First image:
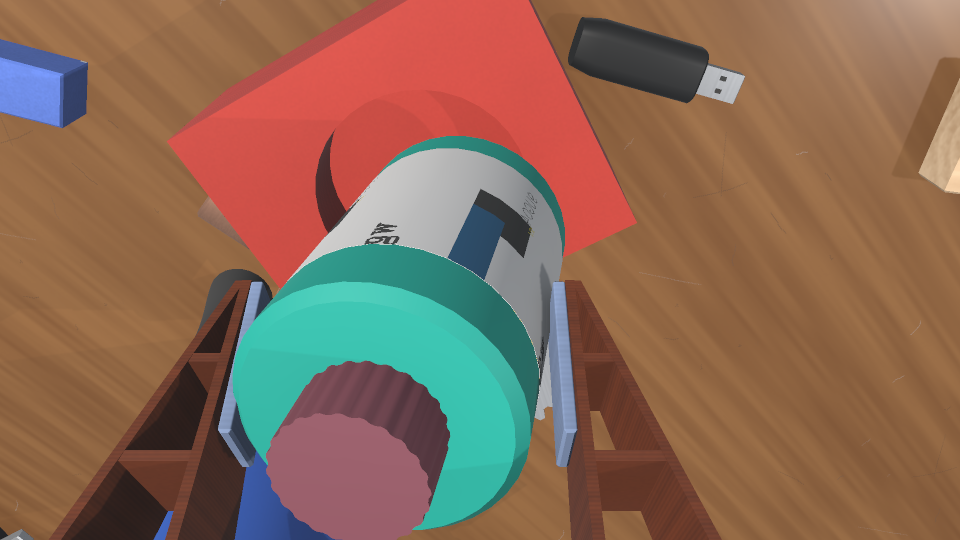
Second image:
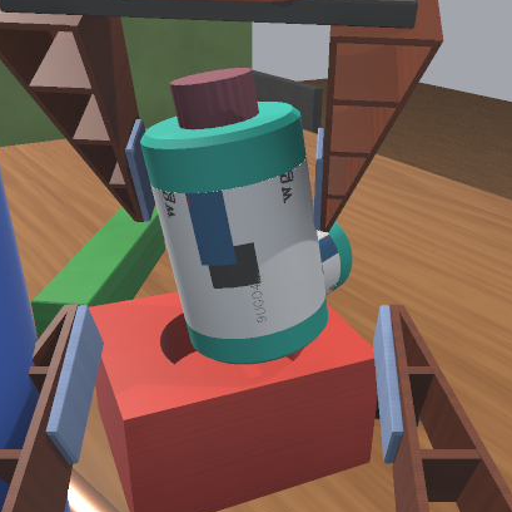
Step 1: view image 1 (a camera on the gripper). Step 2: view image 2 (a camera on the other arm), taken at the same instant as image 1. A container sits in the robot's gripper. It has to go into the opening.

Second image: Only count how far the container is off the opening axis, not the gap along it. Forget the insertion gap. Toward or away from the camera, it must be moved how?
Away from the camera

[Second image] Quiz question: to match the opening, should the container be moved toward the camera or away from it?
Away from it

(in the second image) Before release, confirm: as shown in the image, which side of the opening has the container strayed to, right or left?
Right

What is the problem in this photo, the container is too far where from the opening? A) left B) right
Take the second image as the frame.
B

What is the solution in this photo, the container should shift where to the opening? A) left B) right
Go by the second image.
A

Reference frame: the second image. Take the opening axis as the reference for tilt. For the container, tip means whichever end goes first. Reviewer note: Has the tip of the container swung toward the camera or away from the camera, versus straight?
The tip has swung 2° toward the camera.

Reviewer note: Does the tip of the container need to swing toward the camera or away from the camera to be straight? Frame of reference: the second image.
The tip needs to swing 2° away from the camera.

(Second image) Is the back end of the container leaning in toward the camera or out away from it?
away

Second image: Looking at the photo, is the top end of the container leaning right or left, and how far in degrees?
Left, 10°

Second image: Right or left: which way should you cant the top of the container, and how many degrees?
Right, 10 degrees
